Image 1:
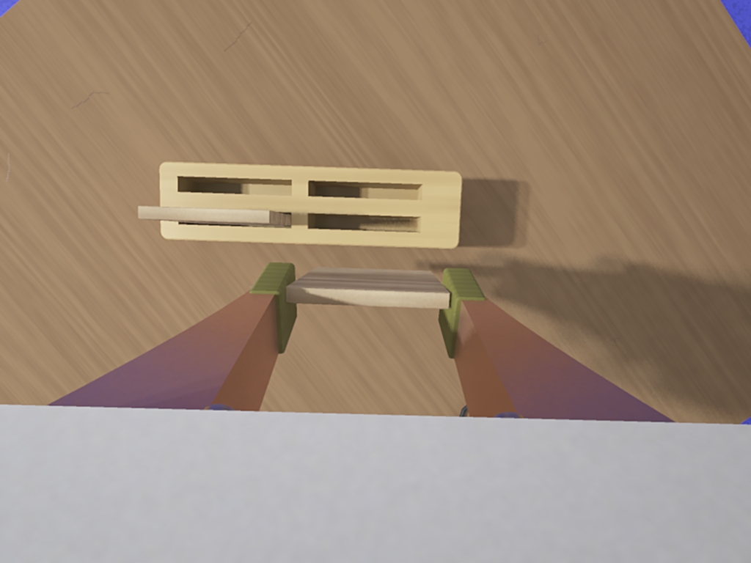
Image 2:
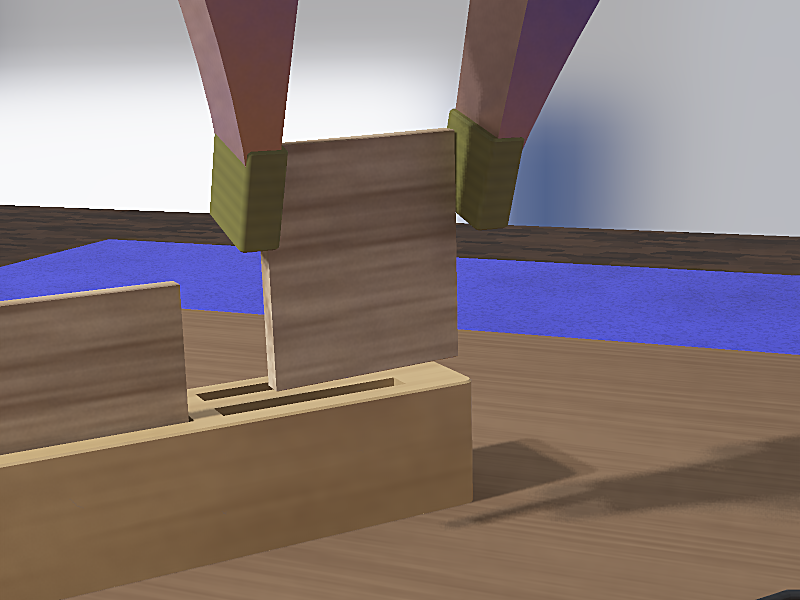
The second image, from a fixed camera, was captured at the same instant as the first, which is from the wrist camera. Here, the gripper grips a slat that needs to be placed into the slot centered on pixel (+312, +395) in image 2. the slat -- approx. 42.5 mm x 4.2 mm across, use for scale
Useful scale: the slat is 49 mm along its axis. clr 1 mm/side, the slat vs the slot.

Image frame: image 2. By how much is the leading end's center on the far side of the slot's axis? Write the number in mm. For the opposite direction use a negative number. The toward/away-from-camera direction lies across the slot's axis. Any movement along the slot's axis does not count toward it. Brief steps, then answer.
Leading end at (366, 371), slot at (312, 395)
Gap along the axis ≈ 9.8 mm
Pushed straight in, it lands at (367, 415)
Its miss has a component of 21.8 px towards the camera
Scale that way ≈ 1.38 px/mm
Offset = 21.8 / 1.38 = 15.8 mm
Answer: -15.8
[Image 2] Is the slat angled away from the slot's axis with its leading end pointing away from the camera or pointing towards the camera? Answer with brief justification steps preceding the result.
Leading end at (366, 371)
30 mm back along its center line: (361, 231)
If it were straight, that would be at (362, 230)
The difference has a component of 1.0 px towards the camera
At about 0.77 px/mm, that's 1.0 / 0.77 = 1.3 mm
Its rear end leans asin(1.3 / 30) = 2° that way, so its leading end points away from the camera
Answer: away
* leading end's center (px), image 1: (373, 274)
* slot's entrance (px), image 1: (364, 222)
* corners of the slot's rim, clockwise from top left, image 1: (307, 212), (421, 216), (420, 232), (307, 228)
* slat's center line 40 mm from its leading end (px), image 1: (368, 292)
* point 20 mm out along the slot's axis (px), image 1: (362, 220)
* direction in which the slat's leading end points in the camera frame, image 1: [0.03, -0.14, 0.99]
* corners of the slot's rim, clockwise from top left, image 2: (213, 408), (393, 377), (406, 383), (223, 415)
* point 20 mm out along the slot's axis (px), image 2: (309, 309)
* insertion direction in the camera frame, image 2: [0.02, 0.98, 0.21]
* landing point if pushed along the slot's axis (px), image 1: (373, 272)
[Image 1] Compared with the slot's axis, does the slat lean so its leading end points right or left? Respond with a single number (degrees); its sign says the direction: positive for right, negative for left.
+1
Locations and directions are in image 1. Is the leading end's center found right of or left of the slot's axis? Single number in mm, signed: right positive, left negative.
+3.6
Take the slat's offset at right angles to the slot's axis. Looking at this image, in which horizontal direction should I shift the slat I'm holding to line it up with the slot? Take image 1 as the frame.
To the left.
